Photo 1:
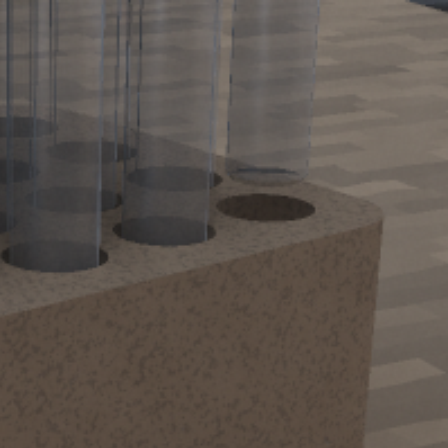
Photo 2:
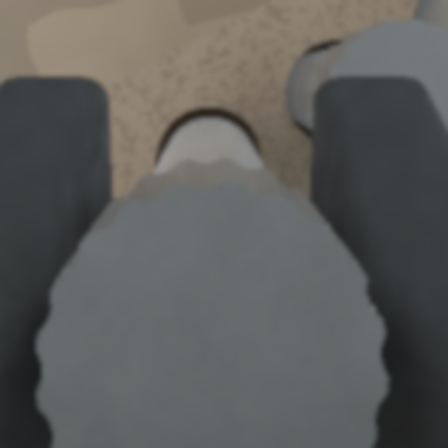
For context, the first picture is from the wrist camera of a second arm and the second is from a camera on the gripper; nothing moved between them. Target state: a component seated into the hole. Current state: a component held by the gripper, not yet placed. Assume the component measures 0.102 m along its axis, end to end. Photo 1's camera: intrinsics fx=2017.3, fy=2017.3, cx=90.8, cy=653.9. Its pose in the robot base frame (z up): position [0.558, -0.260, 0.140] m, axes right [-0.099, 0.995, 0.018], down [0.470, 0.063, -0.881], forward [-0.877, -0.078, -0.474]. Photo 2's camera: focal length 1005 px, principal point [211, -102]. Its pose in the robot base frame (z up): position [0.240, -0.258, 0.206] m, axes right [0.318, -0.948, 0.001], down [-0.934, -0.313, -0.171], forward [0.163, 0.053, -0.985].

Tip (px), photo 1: [266, 176]
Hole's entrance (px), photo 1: [265, 207]
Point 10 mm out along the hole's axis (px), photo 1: [269, 147]
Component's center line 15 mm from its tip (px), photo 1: [272, 84]
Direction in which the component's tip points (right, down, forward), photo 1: [-0.02, 0.88, 0.47]
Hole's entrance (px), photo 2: [209, 161]
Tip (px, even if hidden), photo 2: [209, 164]
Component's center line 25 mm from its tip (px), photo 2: [210, 183]
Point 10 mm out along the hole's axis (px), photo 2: [209, 167]
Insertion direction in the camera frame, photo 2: [0.00, 0.17, 0.99]
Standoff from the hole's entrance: 5.1 mm
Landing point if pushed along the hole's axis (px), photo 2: [209, 161]
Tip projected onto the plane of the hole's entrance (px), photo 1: [264, 207]
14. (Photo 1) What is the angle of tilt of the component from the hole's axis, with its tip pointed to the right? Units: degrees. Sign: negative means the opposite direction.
0
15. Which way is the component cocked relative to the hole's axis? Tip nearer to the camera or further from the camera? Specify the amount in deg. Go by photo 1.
0°
